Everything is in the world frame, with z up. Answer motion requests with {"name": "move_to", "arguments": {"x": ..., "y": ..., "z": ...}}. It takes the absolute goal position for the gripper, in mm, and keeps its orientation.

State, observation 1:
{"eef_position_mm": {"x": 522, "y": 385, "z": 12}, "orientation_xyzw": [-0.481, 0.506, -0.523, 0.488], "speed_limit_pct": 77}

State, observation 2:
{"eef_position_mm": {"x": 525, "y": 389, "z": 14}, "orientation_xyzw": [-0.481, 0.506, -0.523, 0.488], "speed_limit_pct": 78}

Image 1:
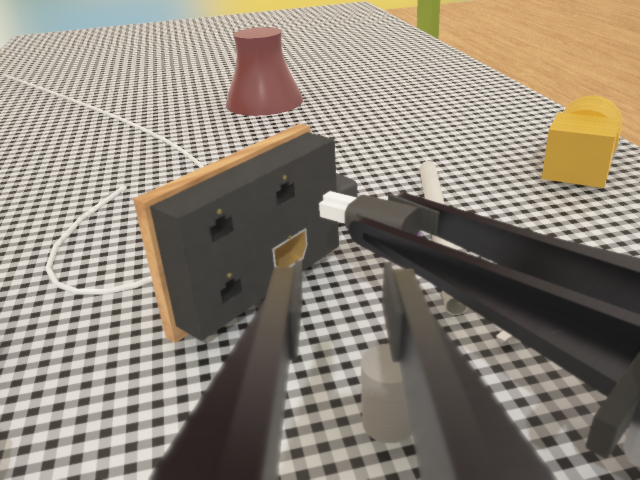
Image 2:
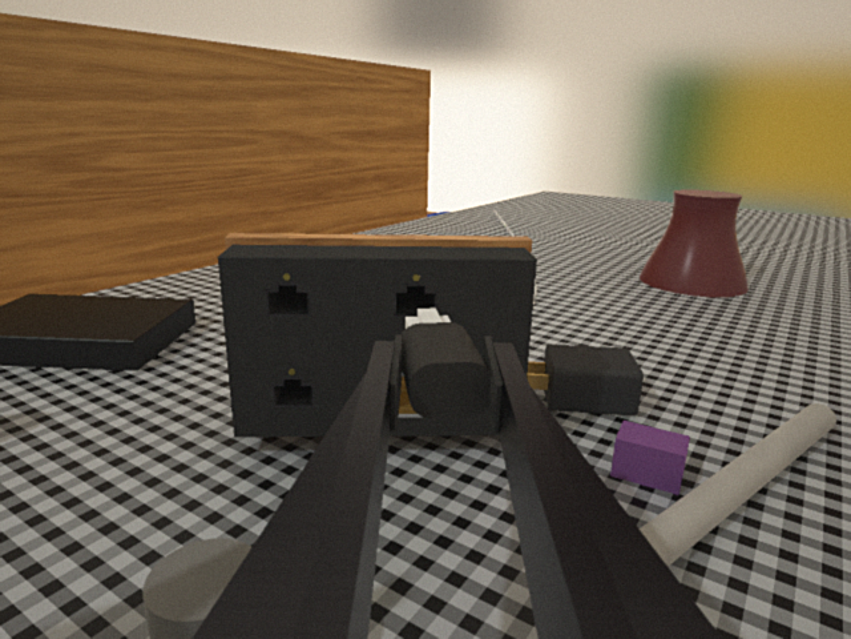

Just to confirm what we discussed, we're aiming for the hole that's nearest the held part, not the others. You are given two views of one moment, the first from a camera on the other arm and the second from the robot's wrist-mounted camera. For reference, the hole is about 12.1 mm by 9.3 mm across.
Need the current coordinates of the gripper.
{"x": 525, "y": 389, "z": 14}
